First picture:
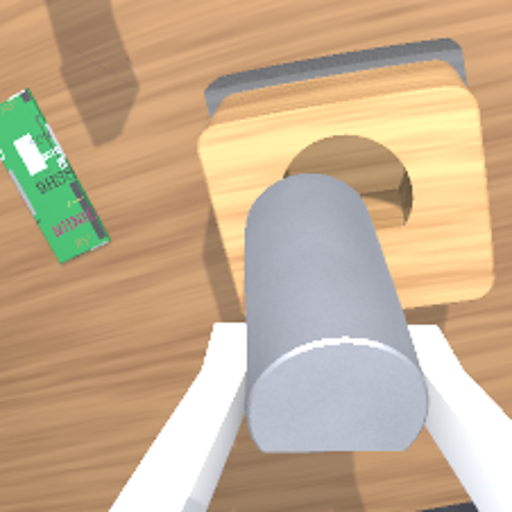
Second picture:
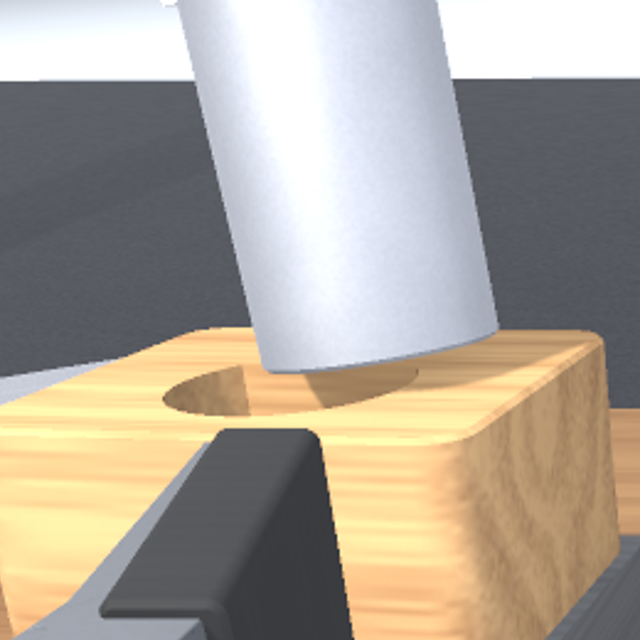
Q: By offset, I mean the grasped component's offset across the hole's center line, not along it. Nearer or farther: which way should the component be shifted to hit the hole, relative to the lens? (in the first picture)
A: Nearer
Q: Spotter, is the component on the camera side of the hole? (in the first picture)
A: No
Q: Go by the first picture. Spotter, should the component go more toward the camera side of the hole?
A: Yes
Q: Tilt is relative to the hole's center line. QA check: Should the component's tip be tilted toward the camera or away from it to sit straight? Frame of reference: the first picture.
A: The tip should be tilted 2° away from the camera.
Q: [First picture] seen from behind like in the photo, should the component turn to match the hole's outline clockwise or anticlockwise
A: anticlockwise
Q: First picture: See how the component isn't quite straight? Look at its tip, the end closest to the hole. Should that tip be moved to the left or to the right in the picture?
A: Right
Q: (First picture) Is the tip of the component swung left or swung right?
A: It's swung left.
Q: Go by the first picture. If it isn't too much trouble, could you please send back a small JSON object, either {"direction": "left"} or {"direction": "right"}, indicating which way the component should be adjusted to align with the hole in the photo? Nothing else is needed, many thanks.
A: {"direction": "right"}
